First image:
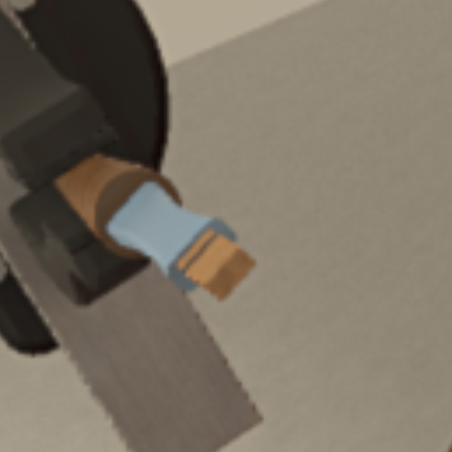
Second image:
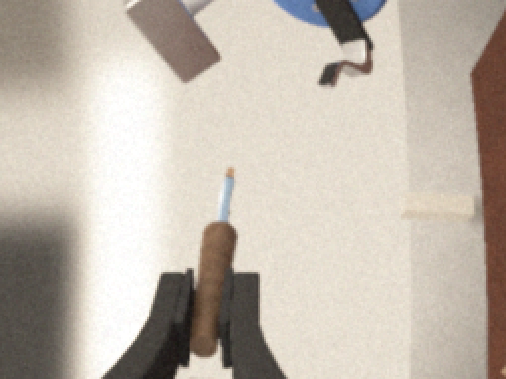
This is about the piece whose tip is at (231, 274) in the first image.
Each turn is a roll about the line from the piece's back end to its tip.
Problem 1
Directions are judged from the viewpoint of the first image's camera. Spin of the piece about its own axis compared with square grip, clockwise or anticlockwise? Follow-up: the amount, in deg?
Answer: anticlockwise, 16°
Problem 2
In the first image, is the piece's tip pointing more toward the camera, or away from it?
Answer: toward
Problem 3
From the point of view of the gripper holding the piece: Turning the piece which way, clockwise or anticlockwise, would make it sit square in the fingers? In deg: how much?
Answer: anticlockwise, 16°
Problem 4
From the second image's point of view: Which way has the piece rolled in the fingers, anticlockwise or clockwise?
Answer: clockwise
